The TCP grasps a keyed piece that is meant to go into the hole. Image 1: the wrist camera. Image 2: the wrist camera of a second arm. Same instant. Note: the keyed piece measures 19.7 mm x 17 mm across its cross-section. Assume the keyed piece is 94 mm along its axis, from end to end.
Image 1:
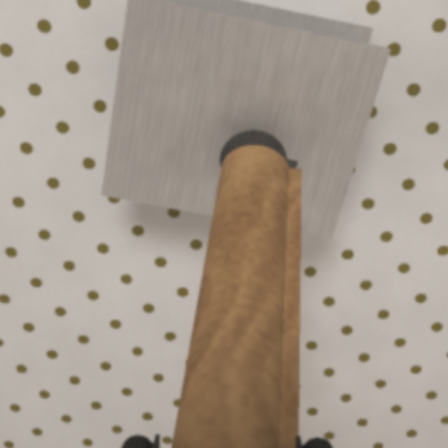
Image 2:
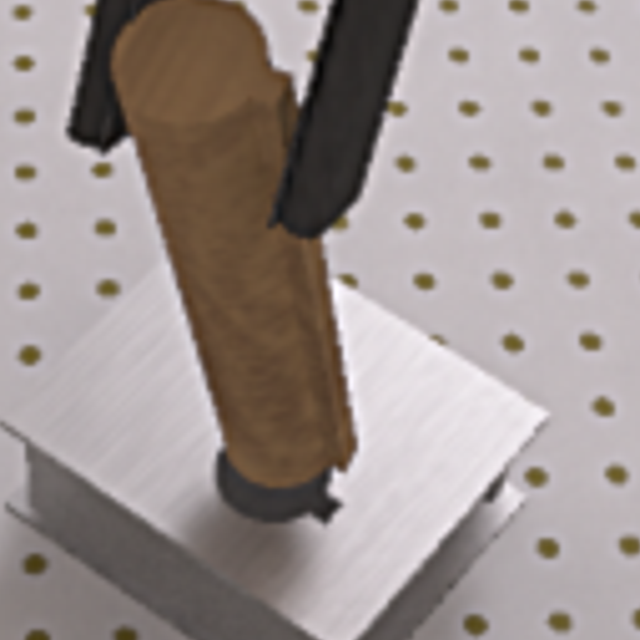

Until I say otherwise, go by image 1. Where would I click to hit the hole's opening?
[253, 161]

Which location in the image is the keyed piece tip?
[255, 173]

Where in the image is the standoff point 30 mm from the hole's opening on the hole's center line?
[254, 219]

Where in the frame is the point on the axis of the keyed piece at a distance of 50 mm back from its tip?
[237, 345]

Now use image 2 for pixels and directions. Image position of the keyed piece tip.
[282, 433]

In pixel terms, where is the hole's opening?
[272, 473]

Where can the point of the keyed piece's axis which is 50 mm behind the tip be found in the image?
[240, 260]

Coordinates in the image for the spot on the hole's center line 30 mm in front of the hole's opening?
[286, 347]

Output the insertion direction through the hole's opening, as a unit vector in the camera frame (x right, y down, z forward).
[0.00, 0.51, 0.86]

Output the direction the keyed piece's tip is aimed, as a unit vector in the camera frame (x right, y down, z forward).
[0.17, 0.36, 0.92]

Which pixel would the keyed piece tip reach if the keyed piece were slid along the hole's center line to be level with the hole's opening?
[277, 469]

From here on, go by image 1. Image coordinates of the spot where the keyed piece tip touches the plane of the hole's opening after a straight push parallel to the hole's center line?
[254, 157]

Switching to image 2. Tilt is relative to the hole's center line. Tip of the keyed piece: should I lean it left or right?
Left.

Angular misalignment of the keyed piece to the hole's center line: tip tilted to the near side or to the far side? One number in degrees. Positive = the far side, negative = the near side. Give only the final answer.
11

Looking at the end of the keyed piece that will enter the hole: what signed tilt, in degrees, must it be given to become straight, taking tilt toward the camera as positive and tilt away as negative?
11°

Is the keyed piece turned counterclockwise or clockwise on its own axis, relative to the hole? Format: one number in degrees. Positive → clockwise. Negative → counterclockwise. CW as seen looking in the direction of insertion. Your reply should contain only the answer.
-11
